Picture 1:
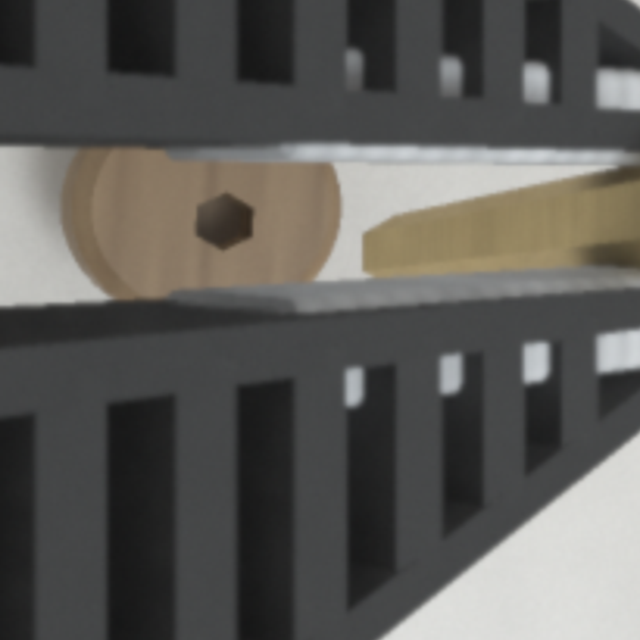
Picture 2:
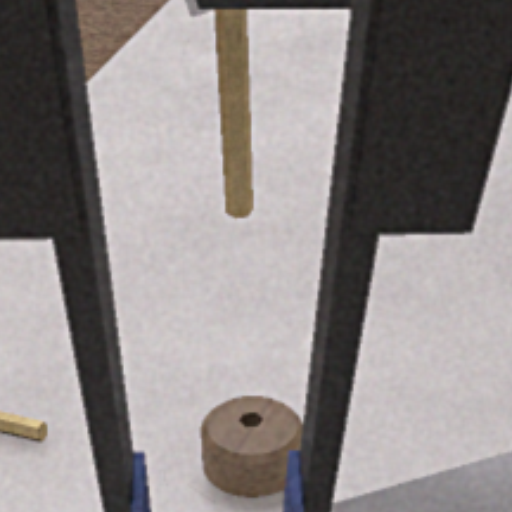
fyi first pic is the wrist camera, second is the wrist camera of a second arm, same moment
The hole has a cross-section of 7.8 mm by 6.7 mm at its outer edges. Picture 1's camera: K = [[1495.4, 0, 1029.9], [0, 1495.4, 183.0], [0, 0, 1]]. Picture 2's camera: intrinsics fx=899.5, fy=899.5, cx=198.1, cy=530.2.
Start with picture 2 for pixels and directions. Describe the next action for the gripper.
Swing the grasped object's rear end 4 deg away from the camera, pivoting on its tip. Twist it 4 deg clockwise, as seen from its rear end. Shift the grasped object 3 mm right and 3 mm towards the camera. Then slide it straight in.
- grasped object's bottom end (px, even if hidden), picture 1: [394, 251]
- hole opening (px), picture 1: [224, 221]
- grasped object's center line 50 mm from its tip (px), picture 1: [592, 223]
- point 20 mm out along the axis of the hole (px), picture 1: [255, 224]
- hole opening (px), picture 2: [250, 419]
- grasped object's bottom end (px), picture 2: [239, 212]
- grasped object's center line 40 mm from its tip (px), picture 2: [232, 48]
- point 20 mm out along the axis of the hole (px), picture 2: [250, 366]
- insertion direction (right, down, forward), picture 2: [0.04, 0.68, 0.73]
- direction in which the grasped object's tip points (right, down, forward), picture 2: [0.08, 0.63, 0.77]
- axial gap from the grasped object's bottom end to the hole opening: 66 mm
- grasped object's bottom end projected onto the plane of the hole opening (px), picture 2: [241, 413]
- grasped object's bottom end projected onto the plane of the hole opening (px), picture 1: [256, 233]
